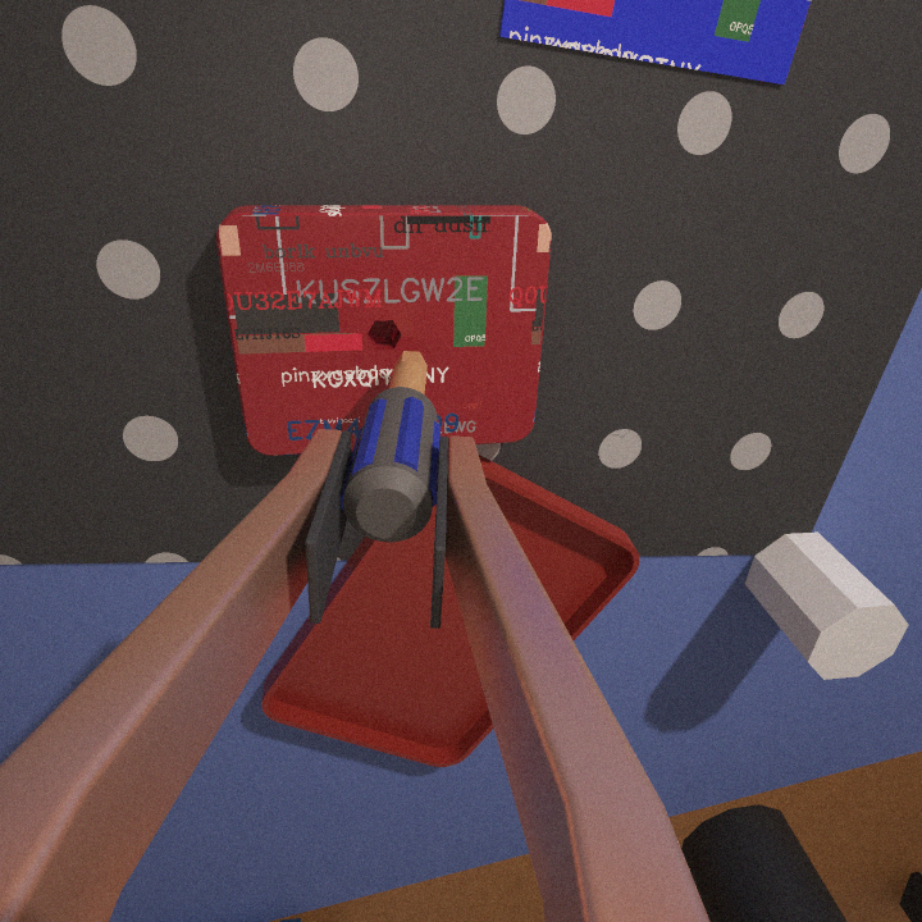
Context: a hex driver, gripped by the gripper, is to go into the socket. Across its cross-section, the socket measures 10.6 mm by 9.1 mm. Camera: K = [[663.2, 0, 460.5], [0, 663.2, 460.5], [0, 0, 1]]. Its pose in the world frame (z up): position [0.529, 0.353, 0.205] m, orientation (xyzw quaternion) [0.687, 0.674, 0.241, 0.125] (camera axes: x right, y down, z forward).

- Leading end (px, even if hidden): (411, 364)
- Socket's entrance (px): (384, 335)
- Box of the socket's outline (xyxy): [367, 320, 400, 350]
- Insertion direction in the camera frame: [-0.16, -0.50, 0.85]
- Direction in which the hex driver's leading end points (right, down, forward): [-0.01, -0.48, 0.88]
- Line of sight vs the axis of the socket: 20°
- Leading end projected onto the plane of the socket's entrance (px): (409, 355)
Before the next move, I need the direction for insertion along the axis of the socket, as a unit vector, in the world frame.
[0.00, 0.00, -1.00]
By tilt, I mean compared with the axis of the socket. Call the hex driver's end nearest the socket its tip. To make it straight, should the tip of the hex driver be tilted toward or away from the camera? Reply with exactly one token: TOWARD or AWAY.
TOWARD
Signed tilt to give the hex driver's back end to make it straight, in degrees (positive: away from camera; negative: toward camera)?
+3°
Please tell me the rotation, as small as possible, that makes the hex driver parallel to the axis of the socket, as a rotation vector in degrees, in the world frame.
[-9, 1, 0]
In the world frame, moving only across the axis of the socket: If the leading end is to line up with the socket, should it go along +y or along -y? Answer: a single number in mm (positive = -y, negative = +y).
7
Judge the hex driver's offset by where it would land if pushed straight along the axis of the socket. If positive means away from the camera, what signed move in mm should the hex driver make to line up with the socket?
-8 mm
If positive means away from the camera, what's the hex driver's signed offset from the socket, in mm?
+8 mm
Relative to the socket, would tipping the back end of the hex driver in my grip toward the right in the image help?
Yes
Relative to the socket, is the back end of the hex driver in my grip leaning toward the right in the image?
No
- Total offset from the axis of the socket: 10 mm
